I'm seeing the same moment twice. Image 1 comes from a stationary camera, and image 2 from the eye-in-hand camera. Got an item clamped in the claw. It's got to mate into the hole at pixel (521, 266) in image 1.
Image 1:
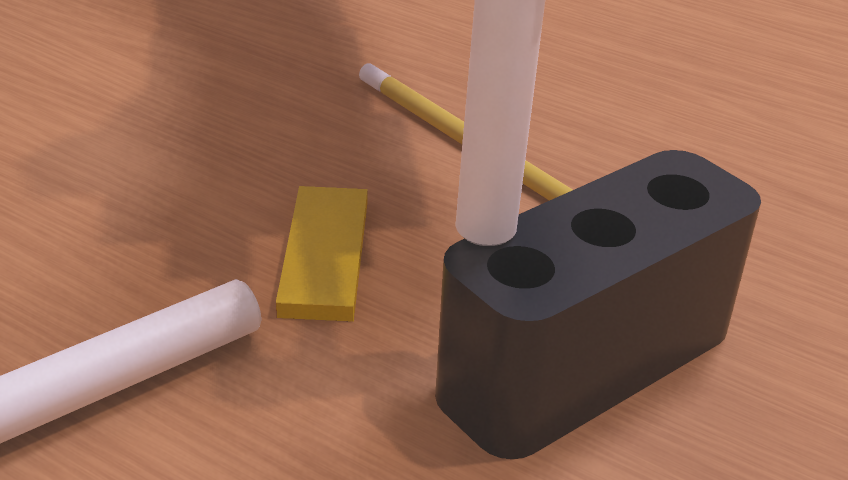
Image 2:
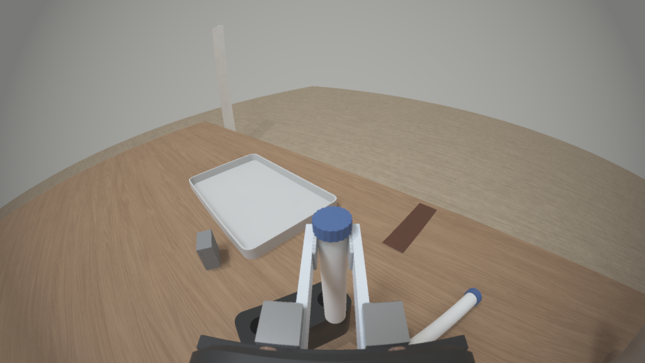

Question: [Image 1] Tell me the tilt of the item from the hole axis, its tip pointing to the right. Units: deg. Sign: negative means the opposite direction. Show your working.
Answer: Tip at (485, 229)
50 mm back along its center line: (504, 49)
If it were straight, that would be at (501, 49)
The difference has a component of 3.3 px to the right
At about 4.49 px/mm, that's 3.3 / 4.49 = 0.7 mm
Its back end leans asin(0.7 / 50) = 1° that way, so its tip points to the left
Final answer: -1

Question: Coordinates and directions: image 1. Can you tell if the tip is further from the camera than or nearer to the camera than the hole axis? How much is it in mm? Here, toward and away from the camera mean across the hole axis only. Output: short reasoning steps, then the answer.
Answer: Image 1: tip at (485, 229), hole at (521, 266)
Image 2: tip at (335, 315), hole at (327, 298)
Let g be the gap along the axis, d the offset away from image 1's camera, and s the offset to the right in image 1
s ≈ -9.4 mm
In image 1 it looks 8.2 mm out along the axis: 0.79 g + 0.62 d + 0.01 s = 8.2
In image 2 it looks -13.0 mm out along the axis: 0.53 g - 0.81 d + 0.26 s = -13.0
Solving: g = 0.2 mm, d = 13.1 mm
Final answer: Further, 13.1 mm

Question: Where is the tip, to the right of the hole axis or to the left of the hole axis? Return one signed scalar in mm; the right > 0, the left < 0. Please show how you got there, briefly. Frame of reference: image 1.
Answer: Tip at (485, 229), hole at (521, 266)
Gap along the axis ≈ 0.3 mm
Pushed straight in, it lands at (485, 230)
Its miss has a component of 38.7 px to the left
Scale that way ≈ 4.1 px/mm
Offset = 38.7 / 4.1 = 9.4 mm
Final answer: -9.4

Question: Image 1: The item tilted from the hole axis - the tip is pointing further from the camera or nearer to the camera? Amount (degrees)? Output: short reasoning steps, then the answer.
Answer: Tip at (485, 229)
50 mm back along its center line: (504, 49)
If it were straight, that would be at (501, 49)
The difference has a component of 0.5 px further from the camera
At about 2.11 px/mm, that's 0.5 / 2.11 = 0.2 mm
Its back end leans asin(0.2 / 50) = 0° that way
Final answer: 0 degrees
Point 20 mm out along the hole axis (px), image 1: (528, 198)
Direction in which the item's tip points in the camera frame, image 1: [-0.05, 0.80, 0.60]
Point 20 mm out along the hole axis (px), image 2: (327, 284)
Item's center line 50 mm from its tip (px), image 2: (334, 275)
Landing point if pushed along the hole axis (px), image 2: (335, 315)
